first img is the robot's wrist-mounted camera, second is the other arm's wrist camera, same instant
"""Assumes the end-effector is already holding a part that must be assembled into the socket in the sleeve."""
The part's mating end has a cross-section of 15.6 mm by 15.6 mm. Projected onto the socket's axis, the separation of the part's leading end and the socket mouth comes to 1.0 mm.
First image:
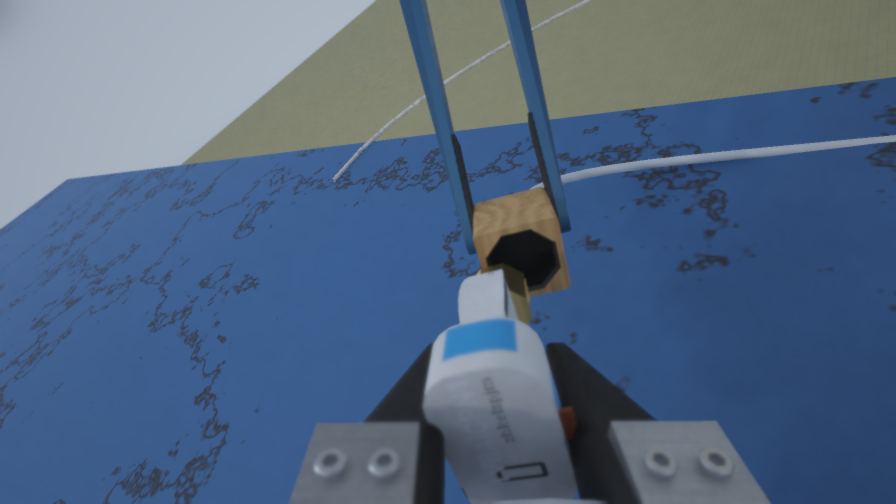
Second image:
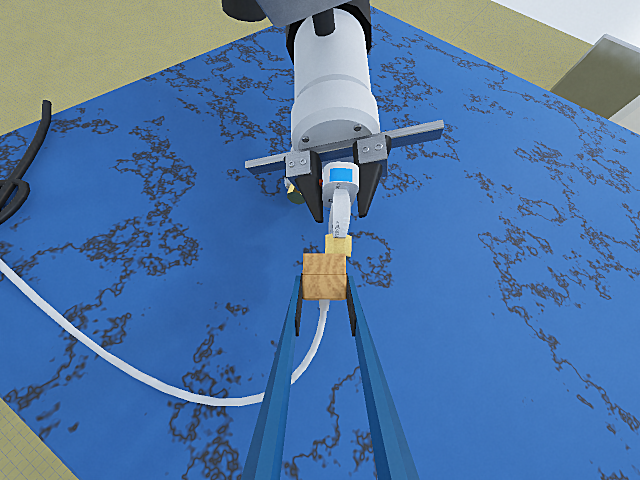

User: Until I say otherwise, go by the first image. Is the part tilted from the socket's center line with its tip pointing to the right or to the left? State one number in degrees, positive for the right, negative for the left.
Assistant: +2

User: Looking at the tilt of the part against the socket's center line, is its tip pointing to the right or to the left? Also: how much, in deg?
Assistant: Right, 2°

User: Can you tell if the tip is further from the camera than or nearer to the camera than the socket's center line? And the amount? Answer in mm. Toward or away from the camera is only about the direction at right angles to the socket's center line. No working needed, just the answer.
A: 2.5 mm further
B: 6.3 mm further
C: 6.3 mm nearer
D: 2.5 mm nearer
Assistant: B

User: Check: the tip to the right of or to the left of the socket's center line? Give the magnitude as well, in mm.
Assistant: Left, 7.7 mm

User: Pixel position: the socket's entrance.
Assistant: (523, 263)

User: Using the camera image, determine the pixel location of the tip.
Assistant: (499, 287)

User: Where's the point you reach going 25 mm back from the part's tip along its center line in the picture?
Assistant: (500, 345)

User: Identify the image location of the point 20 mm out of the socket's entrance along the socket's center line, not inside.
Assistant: (531, 304)

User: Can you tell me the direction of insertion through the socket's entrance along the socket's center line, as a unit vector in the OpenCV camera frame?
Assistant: [0.05, -0.47, 0.88]

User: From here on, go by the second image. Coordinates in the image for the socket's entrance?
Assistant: (324, 257)

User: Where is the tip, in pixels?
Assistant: (337, 257)

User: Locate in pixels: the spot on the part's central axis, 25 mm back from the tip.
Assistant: (338, 218)

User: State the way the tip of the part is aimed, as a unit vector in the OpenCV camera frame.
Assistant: [-0.04, 0.96, -0.26]

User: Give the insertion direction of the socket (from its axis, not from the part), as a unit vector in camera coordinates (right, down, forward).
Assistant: [0.00, 0.97, -0.26]

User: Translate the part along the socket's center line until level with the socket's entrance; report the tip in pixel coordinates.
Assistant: (337, 259)

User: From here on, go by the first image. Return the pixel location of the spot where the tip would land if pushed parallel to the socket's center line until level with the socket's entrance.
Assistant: (498, 285)
